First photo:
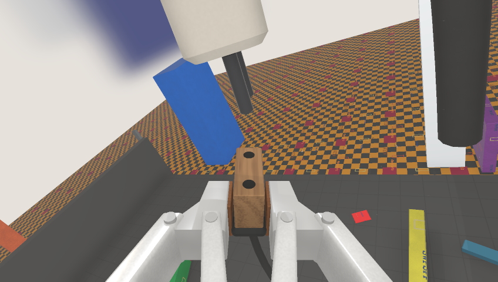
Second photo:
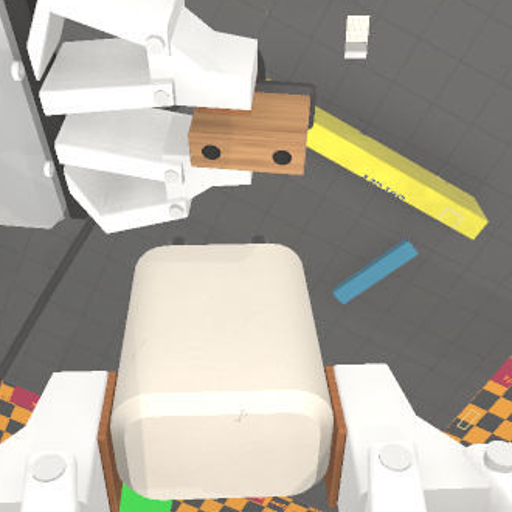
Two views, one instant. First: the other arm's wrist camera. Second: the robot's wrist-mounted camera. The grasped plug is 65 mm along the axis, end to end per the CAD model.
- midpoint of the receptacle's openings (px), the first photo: (249, 168)
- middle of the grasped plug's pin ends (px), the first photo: (248, 103)
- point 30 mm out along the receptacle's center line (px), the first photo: (249, 104)
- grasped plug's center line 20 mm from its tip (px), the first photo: (229, 44)
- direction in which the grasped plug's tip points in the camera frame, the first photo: [0.29, 0.87, 0.40]
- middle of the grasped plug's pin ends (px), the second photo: (218, 242)
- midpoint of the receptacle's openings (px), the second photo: (246, 155)
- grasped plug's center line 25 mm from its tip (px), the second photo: (219, 306)
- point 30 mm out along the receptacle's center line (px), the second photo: (231, 238)
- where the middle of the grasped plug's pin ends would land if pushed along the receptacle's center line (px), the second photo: (235, 153)
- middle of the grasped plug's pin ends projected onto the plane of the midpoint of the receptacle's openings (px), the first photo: (248, 172)

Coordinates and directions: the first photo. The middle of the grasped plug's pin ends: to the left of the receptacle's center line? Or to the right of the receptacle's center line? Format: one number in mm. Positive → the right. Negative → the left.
-0.3

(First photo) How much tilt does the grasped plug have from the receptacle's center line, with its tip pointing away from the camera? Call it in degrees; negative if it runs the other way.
-10

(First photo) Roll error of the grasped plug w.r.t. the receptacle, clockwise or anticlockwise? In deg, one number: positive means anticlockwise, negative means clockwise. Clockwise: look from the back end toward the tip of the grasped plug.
0

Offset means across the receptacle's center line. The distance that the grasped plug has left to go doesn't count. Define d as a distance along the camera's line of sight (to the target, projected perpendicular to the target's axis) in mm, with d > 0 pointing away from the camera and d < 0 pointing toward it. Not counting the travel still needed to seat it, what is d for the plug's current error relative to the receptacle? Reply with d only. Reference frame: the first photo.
-2.9
